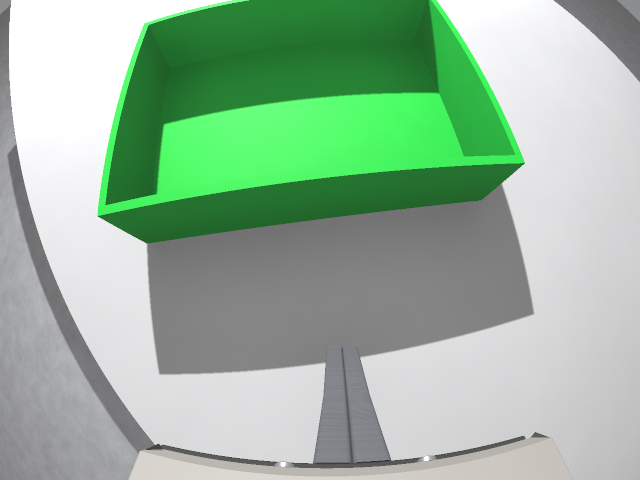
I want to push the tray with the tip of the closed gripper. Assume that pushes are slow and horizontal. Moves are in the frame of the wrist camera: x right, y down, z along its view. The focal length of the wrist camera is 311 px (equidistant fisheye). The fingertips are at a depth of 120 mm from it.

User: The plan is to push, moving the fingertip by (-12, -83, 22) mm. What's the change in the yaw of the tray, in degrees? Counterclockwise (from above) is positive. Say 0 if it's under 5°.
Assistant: 0
